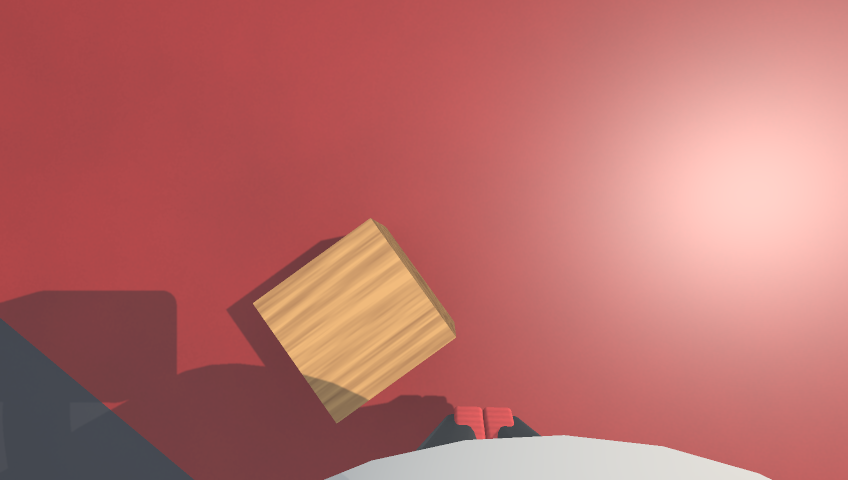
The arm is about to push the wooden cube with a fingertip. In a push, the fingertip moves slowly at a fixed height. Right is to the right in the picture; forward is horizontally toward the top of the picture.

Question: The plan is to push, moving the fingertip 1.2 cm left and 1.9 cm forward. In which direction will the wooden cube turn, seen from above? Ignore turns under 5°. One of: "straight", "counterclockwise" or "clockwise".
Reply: counterclockwise

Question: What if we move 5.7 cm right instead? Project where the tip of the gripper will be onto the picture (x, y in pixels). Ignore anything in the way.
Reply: (758, 426)

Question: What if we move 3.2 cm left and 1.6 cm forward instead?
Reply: (333, 345)
